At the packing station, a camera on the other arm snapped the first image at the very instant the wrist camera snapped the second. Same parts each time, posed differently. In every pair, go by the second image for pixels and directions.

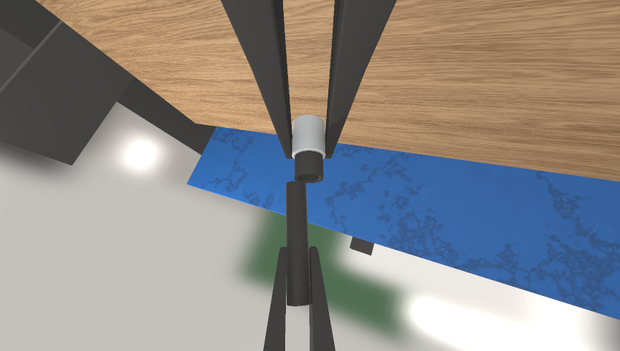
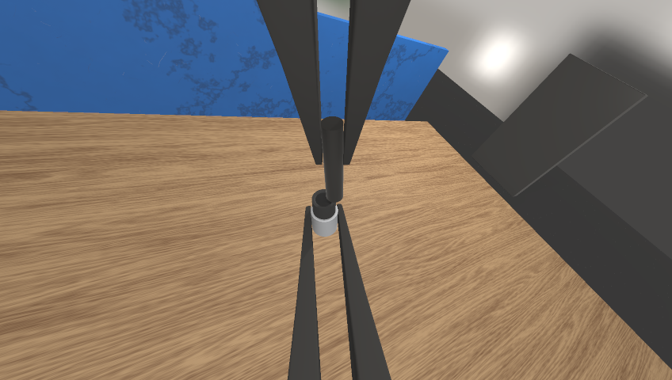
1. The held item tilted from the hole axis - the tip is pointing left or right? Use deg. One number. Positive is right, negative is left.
2.0
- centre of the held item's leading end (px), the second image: (334, 195)
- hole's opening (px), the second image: (323, 198)
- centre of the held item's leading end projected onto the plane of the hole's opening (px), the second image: (334, 198)
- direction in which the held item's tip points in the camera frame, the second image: [0.02, 0.63, 0.78]

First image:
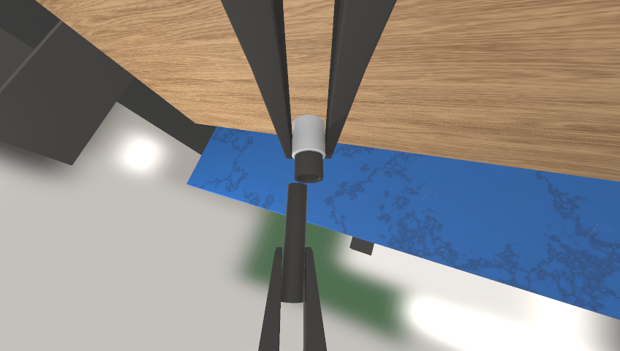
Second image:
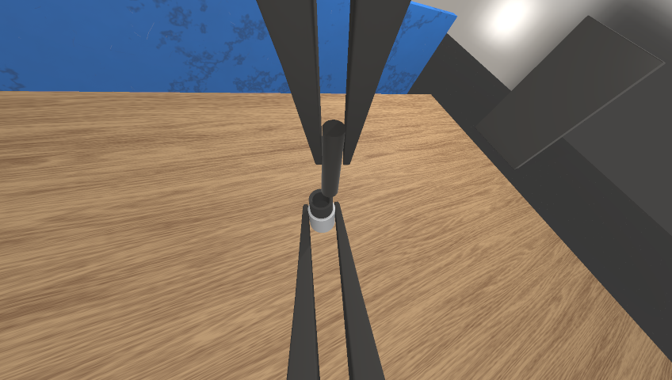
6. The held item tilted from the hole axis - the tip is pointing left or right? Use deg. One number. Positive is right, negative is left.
-2.3
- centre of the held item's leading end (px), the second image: (329, 190)
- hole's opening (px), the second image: (320, 199)
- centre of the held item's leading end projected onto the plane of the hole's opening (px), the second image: (329, 192)
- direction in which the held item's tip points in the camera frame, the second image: [-0.05, 0.52, 0.85]

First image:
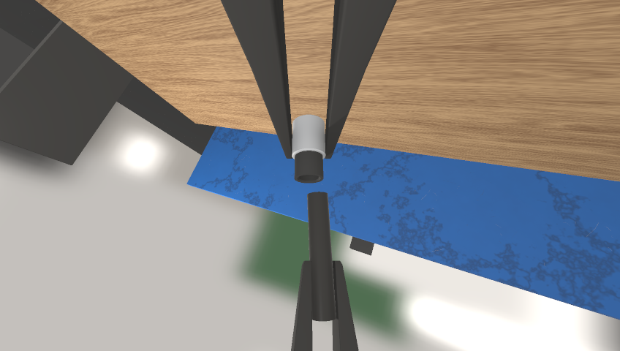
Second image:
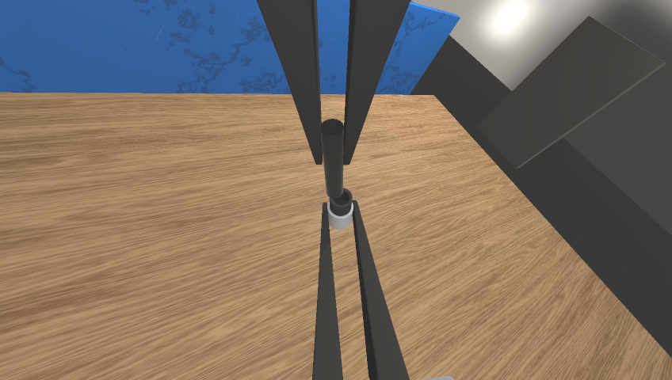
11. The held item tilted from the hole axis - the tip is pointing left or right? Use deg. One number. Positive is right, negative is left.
1.8
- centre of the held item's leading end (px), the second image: (334, 191)
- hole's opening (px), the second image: (340, 197)
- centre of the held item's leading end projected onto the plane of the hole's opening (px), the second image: (334, 198)
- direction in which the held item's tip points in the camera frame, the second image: [0.02, 0.54, 0.84]

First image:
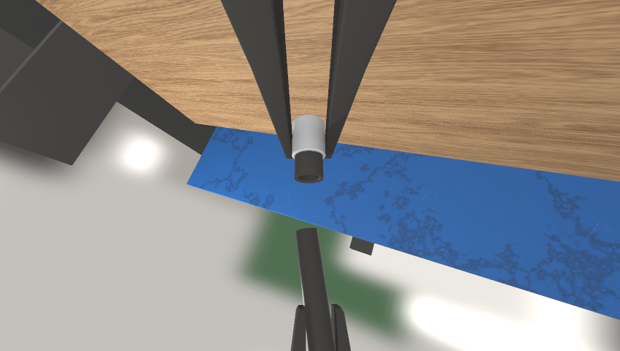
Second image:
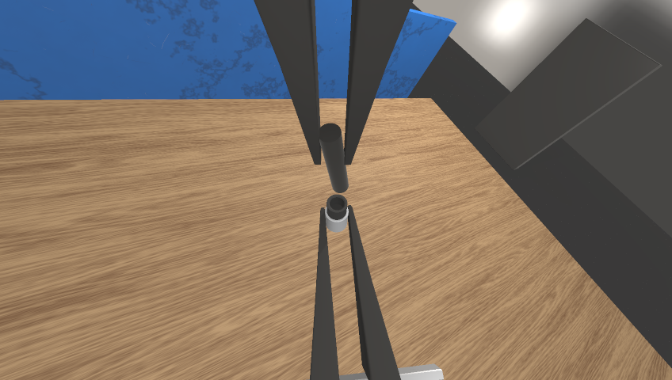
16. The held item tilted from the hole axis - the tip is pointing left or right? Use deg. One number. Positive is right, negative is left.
6.4
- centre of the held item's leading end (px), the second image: (340, 185)
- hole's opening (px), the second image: (336, 203)
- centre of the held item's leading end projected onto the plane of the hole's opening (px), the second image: (339, 205)
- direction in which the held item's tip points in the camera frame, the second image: [0.11, 0.42, 0.90]

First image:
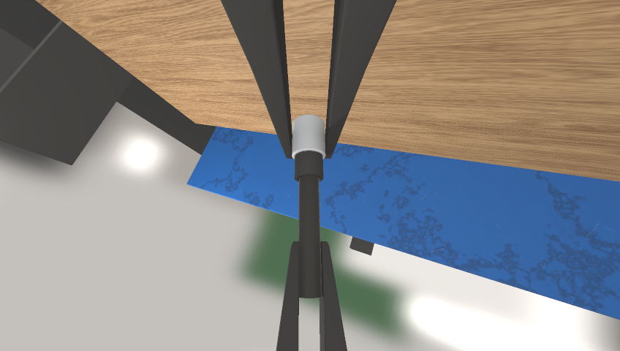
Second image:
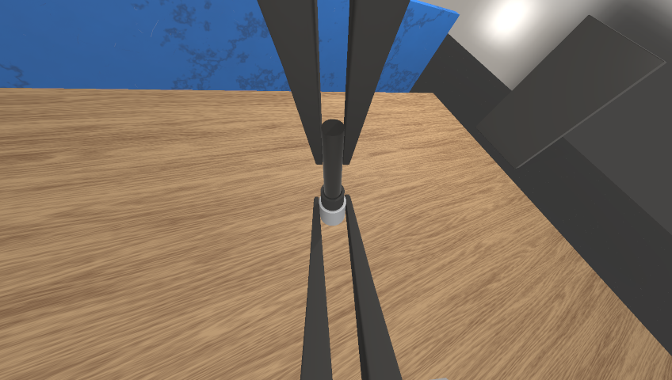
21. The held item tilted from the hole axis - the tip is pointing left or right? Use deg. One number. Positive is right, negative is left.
0.0
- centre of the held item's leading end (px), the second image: (332, 190)
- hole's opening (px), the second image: (332, 191)
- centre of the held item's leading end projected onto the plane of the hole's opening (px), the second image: (332, 191)
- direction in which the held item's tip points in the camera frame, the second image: [-0.01, 0.53, 0.85]

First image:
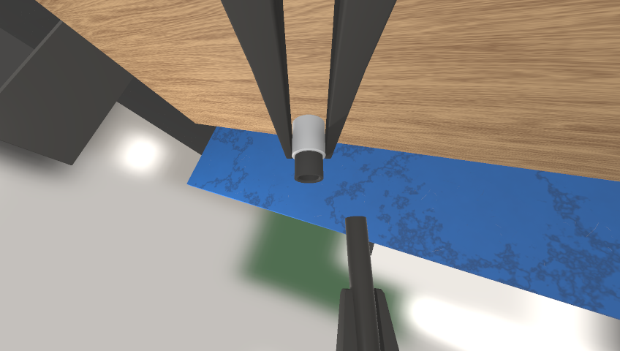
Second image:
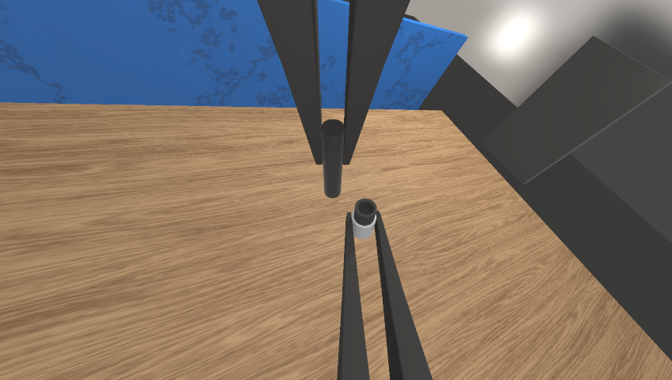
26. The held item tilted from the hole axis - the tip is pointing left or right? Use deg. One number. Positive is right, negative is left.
-0.5
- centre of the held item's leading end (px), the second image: (332, 190)
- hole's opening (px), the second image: (365, 207)
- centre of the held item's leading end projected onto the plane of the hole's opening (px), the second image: (332, 207)
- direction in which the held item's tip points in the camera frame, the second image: [-0.01, 0.53, 0.85]
